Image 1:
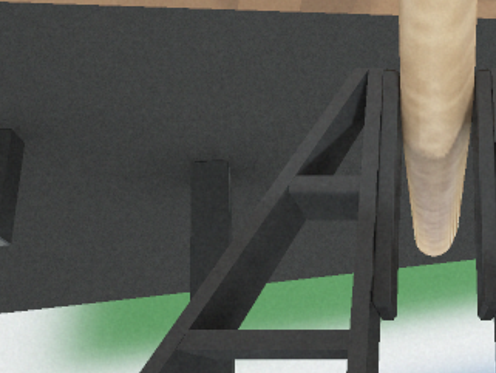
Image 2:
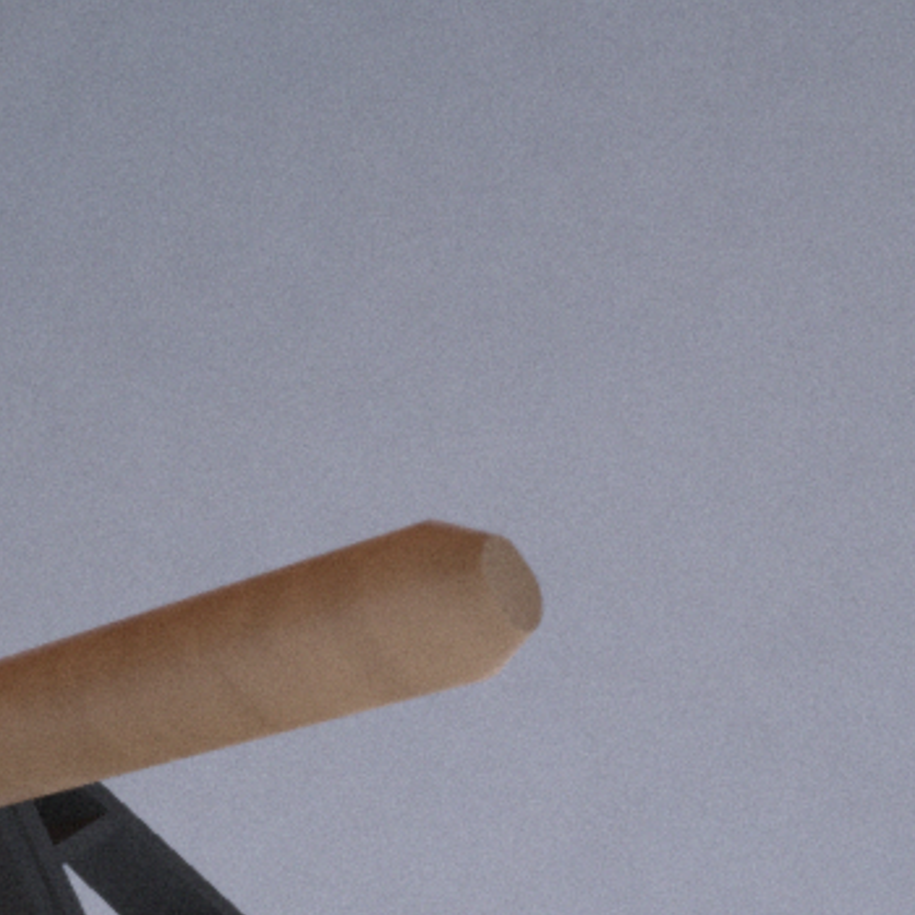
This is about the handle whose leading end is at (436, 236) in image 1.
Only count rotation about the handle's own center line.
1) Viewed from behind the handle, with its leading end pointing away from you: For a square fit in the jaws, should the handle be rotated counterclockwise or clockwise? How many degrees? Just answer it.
Counterclockwise, 24 deg

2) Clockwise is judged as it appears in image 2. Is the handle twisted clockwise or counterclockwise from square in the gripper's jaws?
Counterclockwise

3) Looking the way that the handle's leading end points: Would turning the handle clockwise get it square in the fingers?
No

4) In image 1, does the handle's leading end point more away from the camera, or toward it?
Away
